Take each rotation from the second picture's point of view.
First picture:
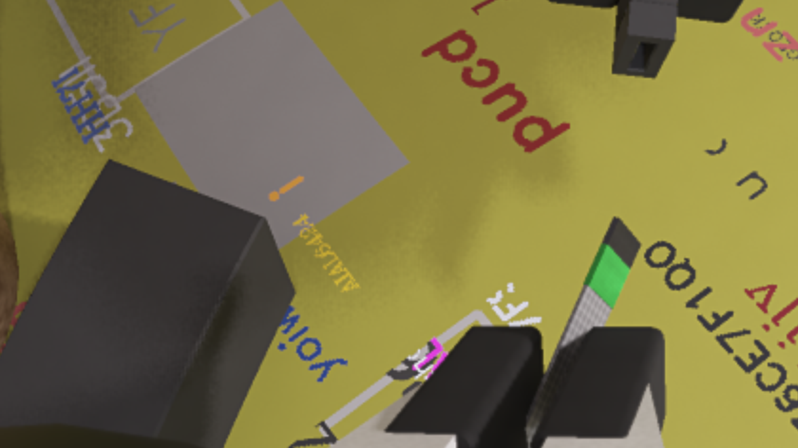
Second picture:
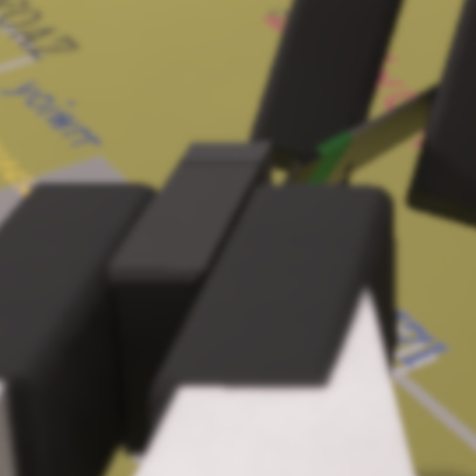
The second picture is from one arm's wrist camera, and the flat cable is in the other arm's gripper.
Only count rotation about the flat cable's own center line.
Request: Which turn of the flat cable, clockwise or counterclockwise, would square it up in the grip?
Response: Counterclockwise
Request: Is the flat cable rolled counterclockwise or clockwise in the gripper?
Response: Clockwise
